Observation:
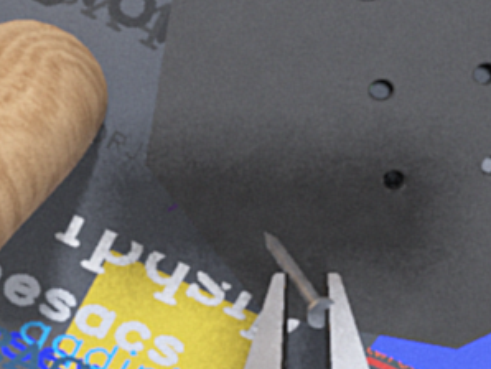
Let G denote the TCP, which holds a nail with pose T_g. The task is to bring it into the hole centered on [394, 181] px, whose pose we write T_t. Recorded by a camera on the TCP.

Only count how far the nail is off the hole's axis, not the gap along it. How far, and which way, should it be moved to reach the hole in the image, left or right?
30.6 mm right

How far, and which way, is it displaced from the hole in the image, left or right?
30.6 mm left

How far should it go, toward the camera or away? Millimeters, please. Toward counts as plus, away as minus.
-9.2 mm

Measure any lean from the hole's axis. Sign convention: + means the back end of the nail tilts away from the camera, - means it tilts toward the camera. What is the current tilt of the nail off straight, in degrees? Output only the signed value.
+2

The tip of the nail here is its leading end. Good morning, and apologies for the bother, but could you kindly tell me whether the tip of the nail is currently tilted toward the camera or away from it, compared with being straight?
Toward

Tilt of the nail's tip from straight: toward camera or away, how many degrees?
Toward, 2°

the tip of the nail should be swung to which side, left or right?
right

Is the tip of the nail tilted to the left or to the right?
The tip is tilted to the left.
